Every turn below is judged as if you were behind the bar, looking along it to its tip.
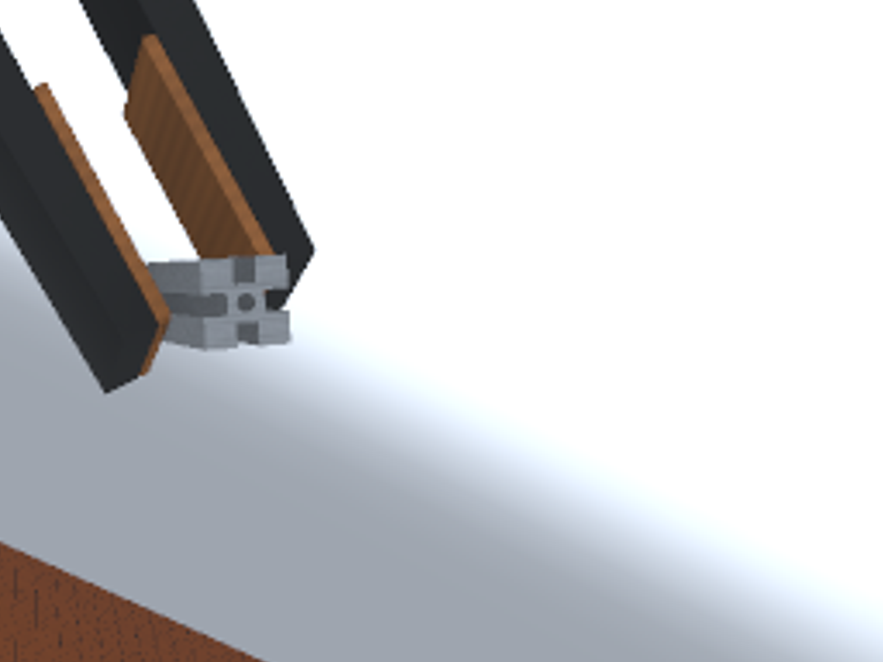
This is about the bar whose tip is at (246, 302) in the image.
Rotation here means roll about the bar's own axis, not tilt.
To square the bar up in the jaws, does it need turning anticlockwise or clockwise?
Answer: Clockwise
